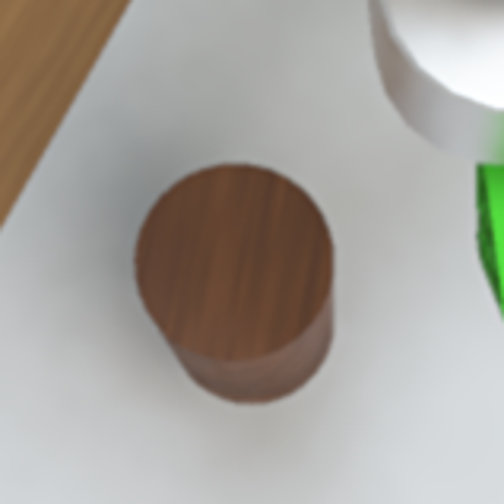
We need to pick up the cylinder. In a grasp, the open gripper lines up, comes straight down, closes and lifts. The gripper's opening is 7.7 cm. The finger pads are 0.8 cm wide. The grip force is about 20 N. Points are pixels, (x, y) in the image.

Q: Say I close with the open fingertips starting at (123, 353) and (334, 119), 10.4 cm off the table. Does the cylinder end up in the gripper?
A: No.
